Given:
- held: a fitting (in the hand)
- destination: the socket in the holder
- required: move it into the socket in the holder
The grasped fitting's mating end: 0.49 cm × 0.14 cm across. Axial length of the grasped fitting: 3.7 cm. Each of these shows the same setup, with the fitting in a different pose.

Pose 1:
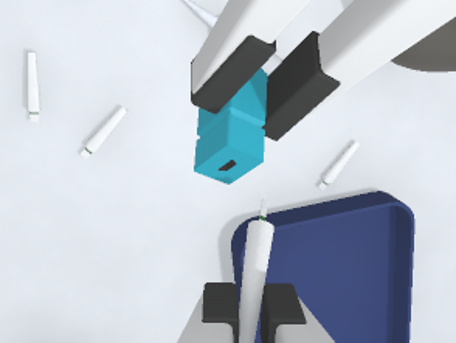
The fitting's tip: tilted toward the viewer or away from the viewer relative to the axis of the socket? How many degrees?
3.5° away

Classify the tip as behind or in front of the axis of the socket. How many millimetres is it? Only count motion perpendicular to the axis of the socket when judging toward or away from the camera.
4.9 mm behind

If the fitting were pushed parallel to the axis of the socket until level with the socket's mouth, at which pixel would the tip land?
[265, 178]

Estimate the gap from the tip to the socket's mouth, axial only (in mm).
6.3

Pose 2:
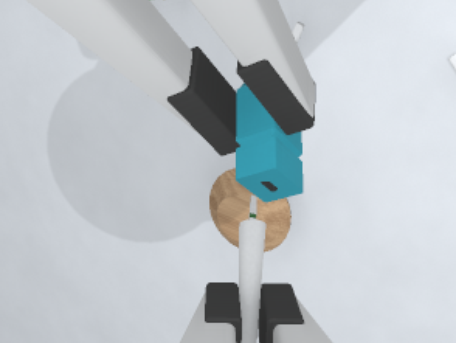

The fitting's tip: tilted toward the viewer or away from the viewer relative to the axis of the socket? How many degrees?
0.0°

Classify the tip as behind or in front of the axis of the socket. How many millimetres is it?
0.8 mm behind

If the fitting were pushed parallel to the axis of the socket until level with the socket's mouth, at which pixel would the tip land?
[253, 188]

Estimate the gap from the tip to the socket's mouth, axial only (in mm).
2.8

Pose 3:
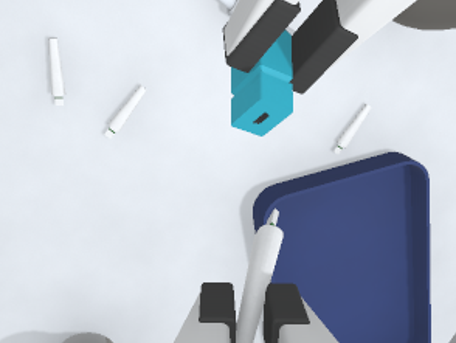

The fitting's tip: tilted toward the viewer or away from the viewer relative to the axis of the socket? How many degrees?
17.1° away

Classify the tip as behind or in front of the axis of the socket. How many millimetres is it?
3.8 mm in front

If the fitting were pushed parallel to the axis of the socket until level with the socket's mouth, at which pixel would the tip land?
[271, 109]

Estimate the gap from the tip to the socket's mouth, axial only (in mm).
27.6

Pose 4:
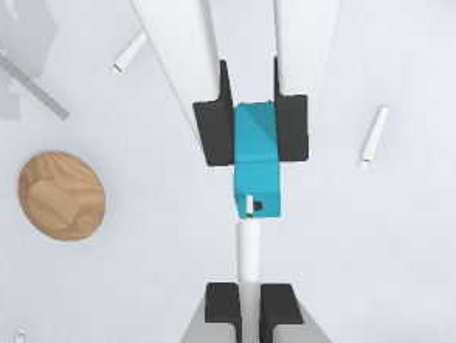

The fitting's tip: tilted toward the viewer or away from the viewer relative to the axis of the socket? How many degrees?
0.9° toward

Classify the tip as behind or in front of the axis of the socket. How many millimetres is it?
8.5 mm in front

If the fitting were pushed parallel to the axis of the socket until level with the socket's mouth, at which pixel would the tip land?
[249, 189]

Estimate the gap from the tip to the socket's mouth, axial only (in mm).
2.3

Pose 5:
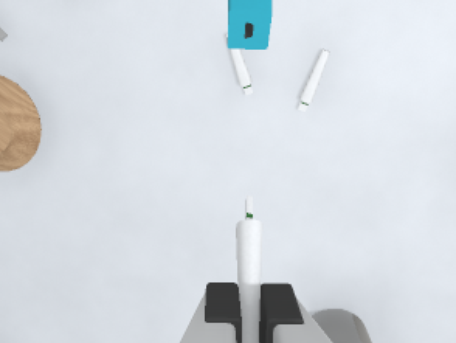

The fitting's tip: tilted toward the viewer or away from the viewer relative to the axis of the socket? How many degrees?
0.0°

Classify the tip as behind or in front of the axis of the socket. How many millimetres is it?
0.0 mm

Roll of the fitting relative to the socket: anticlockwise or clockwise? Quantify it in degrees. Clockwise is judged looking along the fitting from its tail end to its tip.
0.0°

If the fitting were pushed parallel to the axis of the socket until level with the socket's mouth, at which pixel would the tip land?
[249, 30]

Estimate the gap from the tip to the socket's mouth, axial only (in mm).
43.7

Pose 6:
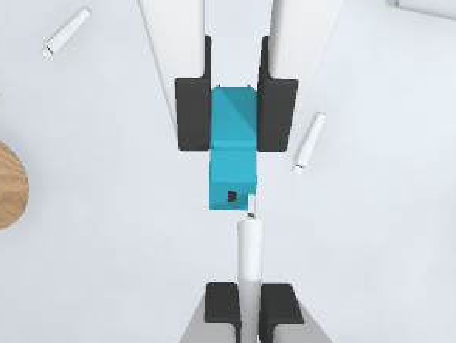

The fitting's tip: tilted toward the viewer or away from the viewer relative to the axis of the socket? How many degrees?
3.9° toward

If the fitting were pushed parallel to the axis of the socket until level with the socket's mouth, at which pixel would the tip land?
[252, 196]

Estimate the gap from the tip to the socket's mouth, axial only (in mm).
0.3

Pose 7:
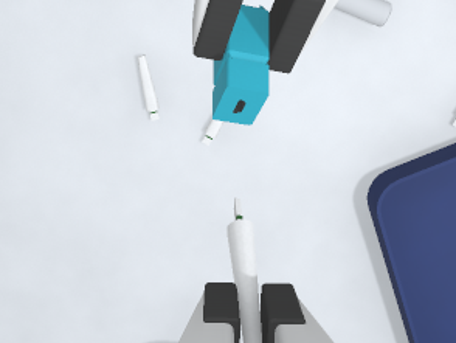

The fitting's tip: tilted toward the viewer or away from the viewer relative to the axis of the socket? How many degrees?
4.0° away

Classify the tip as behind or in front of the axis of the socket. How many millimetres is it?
1.2 mm behind

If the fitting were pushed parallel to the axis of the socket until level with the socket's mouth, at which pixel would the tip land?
[238, 109]

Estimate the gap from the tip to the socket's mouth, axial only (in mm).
23.5

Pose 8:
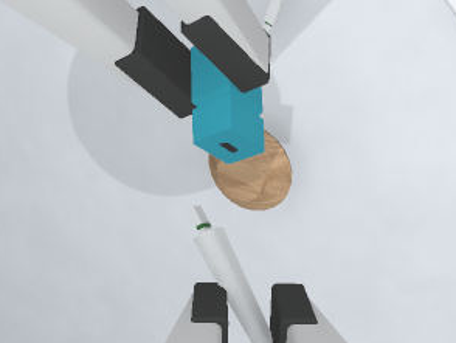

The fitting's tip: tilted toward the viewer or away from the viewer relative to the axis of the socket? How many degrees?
7.3° toward

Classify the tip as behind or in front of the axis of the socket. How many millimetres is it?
2.3 mm behind

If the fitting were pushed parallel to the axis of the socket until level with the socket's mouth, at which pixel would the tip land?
[193, 153]

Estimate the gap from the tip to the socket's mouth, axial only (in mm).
12.2
